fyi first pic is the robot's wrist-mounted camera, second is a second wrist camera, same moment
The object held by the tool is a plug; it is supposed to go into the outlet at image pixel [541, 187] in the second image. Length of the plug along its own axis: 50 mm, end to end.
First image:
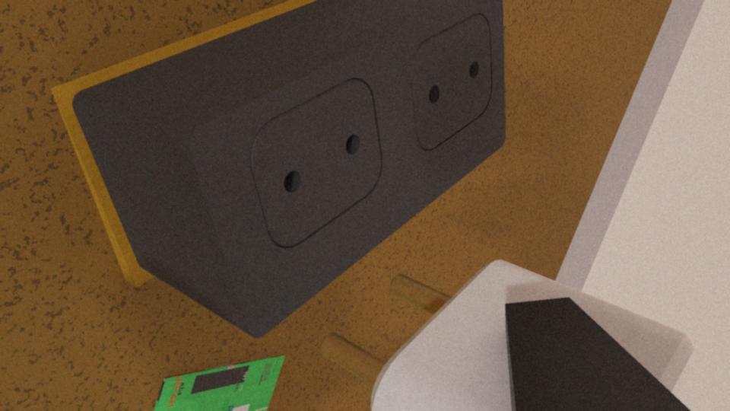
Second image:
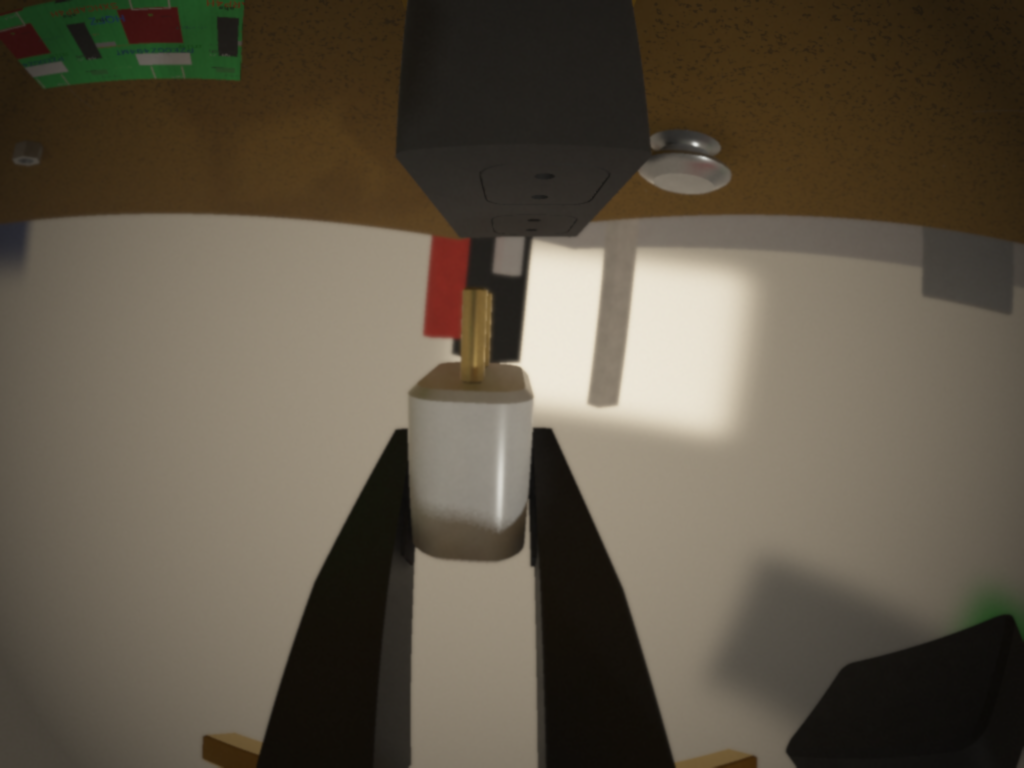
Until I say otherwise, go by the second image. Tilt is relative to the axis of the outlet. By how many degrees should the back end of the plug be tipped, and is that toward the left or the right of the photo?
3°, toward the right.

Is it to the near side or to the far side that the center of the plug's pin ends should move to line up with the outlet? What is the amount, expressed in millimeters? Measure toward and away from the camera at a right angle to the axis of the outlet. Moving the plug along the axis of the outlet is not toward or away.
20.8 mm to the far side

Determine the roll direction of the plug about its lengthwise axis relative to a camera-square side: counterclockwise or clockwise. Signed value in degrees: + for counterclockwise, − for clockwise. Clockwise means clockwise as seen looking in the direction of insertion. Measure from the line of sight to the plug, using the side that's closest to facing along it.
+4
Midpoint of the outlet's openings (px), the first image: [324, 162]
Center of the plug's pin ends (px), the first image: [363, 311]
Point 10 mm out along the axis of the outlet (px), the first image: [357, 172]
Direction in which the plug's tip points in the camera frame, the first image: [-0.75, -0.30, 0.59]
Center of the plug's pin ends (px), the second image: [479, 289]
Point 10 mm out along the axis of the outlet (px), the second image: [542, 225]
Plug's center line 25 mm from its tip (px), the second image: [475, 411]
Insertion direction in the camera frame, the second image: [-0.01, -0.98, -0.19]
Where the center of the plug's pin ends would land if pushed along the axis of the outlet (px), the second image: [478, 161]
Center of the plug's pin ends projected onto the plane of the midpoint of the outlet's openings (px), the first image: [267, 264]
